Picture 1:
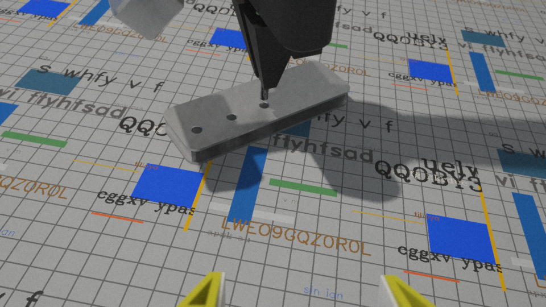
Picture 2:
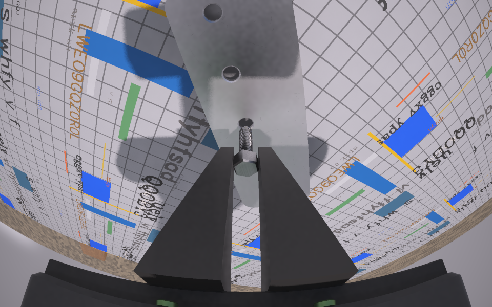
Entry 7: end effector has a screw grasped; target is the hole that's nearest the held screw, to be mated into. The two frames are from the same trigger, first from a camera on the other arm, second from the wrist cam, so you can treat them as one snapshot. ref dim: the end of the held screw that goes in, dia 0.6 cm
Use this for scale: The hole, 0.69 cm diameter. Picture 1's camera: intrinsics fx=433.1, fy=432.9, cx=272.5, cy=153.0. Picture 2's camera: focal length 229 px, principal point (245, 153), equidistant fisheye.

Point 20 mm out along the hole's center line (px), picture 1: (266, 82)
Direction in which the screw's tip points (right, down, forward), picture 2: [-0.01, -0.70, 0.72]
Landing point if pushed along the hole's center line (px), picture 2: (245, 123)
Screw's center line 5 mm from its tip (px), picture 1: (264, 92)
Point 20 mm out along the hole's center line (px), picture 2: (245, 153)
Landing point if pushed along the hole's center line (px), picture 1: (263, 105)
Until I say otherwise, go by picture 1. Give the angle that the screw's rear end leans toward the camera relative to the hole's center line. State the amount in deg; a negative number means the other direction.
0
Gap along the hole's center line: 6 mm
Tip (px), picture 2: (245, 131)
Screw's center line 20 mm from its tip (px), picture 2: (245, 163)
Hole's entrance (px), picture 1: (264, 105)
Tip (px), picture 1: (263, 98)
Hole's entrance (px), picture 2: (245, 124)
